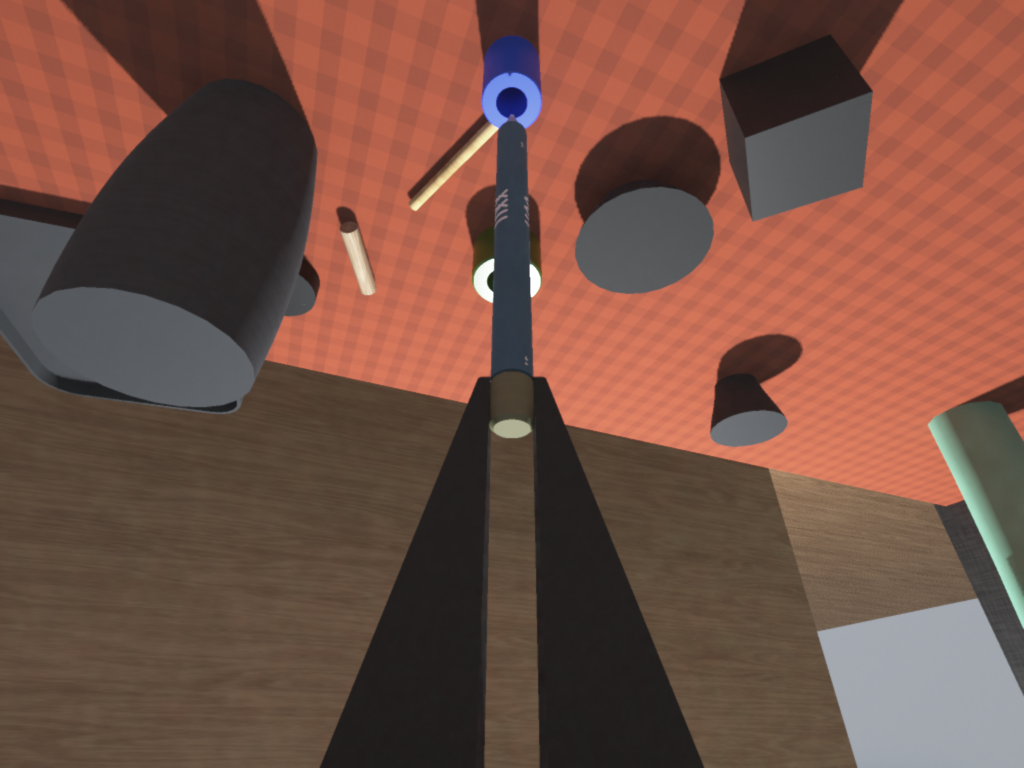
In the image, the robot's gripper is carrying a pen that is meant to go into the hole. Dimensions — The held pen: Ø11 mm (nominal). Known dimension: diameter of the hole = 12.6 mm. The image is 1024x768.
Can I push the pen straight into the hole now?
Yes. It's lined up and straight, so push it straight in.
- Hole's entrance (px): [511, 103]
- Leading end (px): [512, 115]
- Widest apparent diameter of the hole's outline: 32 px
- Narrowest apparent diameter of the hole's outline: 32 px
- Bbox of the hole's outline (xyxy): [495, 86, 527, 118]
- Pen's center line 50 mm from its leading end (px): [512, 196]
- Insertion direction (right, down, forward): [0.00, -0.82, 0.57]
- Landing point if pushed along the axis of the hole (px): [512, 103]
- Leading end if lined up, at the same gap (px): [511, 115]
